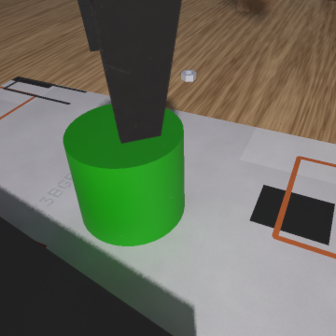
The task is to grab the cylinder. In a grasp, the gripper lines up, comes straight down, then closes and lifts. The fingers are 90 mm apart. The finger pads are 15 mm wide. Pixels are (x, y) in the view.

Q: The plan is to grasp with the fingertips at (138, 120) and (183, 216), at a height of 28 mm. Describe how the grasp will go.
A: It's held firmly, and lifts cleanly.
